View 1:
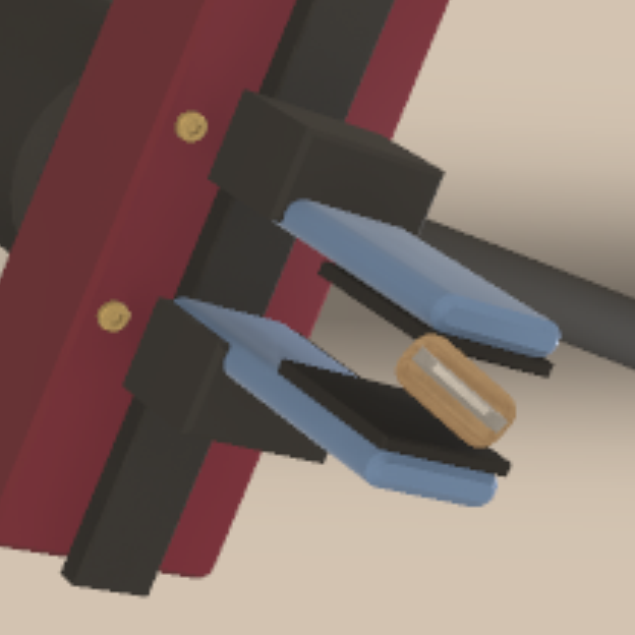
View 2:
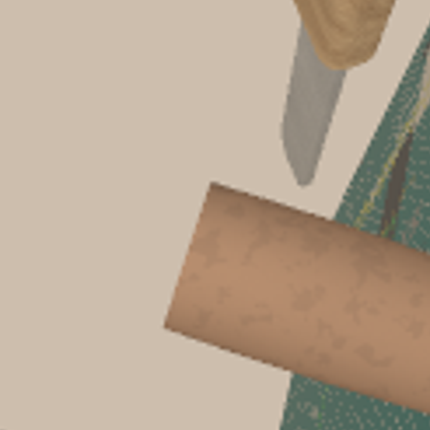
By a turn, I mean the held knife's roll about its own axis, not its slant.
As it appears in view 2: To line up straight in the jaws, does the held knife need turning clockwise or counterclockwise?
Clockwise
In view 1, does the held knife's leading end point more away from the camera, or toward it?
Toward
